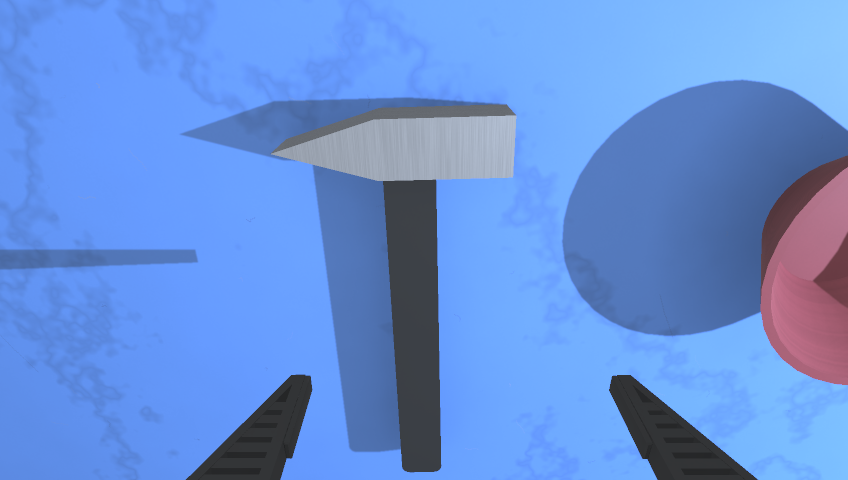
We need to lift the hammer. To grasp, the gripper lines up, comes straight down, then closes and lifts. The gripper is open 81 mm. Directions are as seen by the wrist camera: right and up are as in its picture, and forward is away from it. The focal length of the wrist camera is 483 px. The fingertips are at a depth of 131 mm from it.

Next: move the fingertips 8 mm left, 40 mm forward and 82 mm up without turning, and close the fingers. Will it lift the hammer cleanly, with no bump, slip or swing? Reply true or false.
false

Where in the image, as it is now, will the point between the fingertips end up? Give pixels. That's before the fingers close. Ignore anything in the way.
(429, 116)

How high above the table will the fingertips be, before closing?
8 mm
